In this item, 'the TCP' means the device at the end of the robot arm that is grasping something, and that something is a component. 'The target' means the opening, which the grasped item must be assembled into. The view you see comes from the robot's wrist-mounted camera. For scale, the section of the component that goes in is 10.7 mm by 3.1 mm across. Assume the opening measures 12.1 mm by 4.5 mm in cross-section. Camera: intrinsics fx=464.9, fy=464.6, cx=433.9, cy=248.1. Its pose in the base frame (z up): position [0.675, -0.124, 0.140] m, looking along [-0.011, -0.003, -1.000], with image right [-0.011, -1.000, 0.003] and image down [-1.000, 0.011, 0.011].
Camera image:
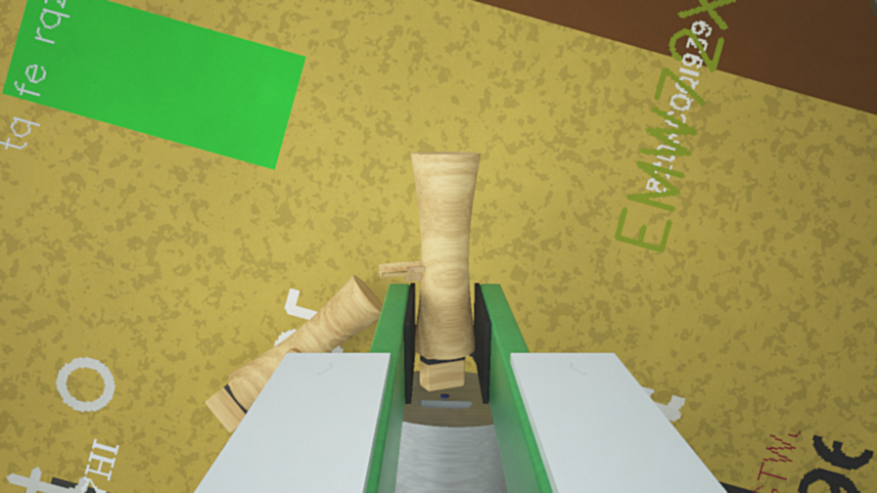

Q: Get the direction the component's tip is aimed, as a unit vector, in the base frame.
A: [-0.97, 0.01, -0.23]

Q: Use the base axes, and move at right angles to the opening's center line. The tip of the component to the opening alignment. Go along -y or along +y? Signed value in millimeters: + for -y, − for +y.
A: 0.2

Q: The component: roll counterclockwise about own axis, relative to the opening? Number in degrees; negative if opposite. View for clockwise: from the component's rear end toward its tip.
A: 16.8

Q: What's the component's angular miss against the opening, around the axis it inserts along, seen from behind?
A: 16.8 degrees counterclockwise

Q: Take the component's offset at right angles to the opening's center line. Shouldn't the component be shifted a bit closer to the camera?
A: Yes

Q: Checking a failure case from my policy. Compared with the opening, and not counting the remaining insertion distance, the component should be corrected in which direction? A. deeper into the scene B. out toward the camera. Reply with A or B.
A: B

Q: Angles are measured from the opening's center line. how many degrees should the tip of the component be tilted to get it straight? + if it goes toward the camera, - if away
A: +13.6°

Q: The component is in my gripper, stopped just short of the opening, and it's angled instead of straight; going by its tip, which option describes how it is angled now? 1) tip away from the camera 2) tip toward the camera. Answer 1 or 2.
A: 1

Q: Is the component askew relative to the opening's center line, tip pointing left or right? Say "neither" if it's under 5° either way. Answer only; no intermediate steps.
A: neither

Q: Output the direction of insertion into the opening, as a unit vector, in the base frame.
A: [-1.00, 0.04, 0.00]

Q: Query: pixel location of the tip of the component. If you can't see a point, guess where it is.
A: (444, 385)

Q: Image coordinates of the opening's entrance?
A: (445, 404)

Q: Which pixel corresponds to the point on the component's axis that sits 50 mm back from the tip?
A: (445, 160)

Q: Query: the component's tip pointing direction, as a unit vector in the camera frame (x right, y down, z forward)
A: [0.00, 0.97, 0.24]

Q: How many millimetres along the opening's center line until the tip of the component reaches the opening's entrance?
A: 2.9 mm

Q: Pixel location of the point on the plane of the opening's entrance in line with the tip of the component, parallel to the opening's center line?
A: (444, 398)
